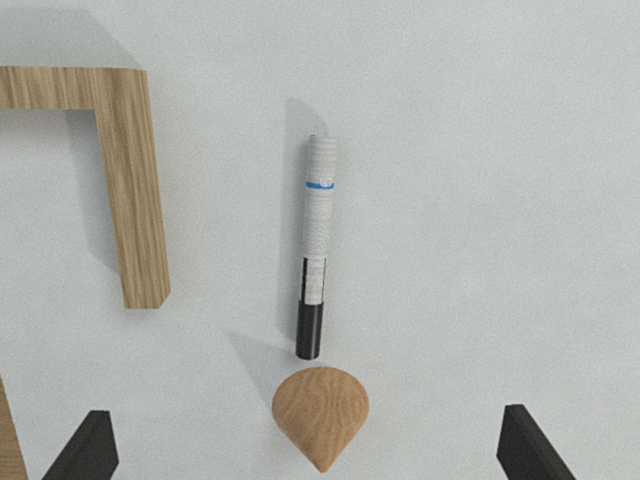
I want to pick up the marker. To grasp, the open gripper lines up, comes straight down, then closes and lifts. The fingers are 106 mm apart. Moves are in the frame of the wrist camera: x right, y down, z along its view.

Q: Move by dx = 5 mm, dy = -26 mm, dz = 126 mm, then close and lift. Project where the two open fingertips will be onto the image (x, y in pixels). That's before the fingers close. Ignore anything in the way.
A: [230, 287] and [414, 286]

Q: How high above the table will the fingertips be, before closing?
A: 27 mm

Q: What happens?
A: The fingers miss it, and close on air.

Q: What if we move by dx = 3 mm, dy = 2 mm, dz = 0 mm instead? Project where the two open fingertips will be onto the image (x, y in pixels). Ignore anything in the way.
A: [127, 443] and [511, 437]

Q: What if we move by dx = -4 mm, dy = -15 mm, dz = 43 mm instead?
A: [160, 342] and [440, 339]

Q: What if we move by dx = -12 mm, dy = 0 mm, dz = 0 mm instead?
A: [71, 436] and [457, 430]

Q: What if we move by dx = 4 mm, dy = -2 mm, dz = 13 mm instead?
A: [147, 409] and [493, 404]
